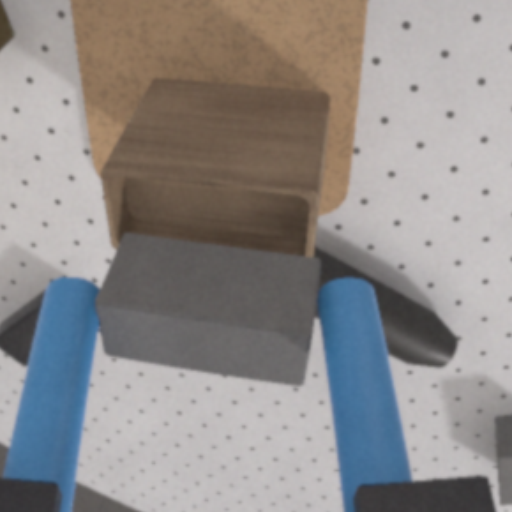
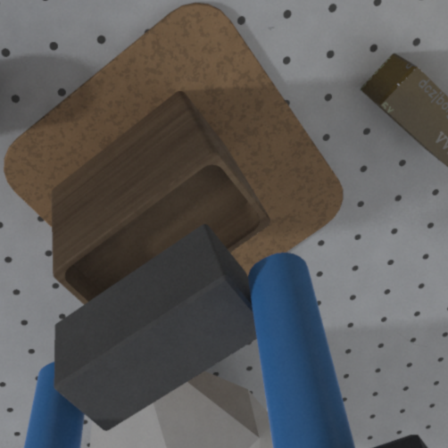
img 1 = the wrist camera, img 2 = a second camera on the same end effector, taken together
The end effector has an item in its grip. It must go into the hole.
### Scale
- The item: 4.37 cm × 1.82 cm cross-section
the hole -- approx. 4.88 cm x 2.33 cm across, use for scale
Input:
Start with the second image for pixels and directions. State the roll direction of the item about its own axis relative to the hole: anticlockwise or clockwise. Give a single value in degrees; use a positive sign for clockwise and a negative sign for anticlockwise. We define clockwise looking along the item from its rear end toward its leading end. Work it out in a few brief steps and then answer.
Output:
Across its leading end, its midline runs from (79,344) to (224,249)
Matched to the hole, that would run from (81,345) to (222,247)
So it's rolled about 1° clockwise
Answer: 1

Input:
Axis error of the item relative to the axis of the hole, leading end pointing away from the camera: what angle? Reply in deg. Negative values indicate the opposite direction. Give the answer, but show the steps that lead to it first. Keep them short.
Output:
If it were straight, the item would be seen about 37° from end-on
It's seen about 37° from end-on
Its rear end leans 37 - 37 = 0°
Answer: 0

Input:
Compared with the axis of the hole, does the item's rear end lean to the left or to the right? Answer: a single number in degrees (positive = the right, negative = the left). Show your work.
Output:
Leading end at (149,298)
20 mm back along its center line: (161,354)
If it were straight, that would be at (163,355)
The difference has a component of 1.8 px to the left
At about 4.78 px/mm, that's 1.8 / 4.78 = 0.4 mm
Its rear end leans asin(0.4 / 20) = 1° that way, so its leading end points to the right
Answer: -1

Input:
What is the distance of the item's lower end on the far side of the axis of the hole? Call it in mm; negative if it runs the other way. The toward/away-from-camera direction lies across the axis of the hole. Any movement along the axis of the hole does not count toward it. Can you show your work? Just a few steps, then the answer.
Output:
The second image: leading end at (149,298), hole at (162,248)
The first image: leading end at (220,272), hole at (206,223)
Let g be the gap along the axis, d the offset away from the second image's camera, and s the offset to the right in the second image
s ≈ -6.0 mm
In the second image it looks 10.4 mm out along the axis: 0.55 g + 0.83 d + 0.03 s = 10.4
In the first image it looks 9.4 mm out along the axis: 0.67 g - 0.73 d - 0.12 s = 9.4
Solving: g = 15.6 mm, d = 2.4 mm
Answer: 2.4
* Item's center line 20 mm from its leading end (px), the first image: (202,341)
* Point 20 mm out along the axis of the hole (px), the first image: (187,281)
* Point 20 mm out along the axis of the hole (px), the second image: (175,295)
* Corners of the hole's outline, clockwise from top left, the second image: (59,274), (214,159), (265,222), (116,327)
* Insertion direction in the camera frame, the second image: [-0.14, -0.51, 0.85]
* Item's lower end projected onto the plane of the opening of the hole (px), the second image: (141,262)
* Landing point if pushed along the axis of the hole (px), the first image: (233,228)
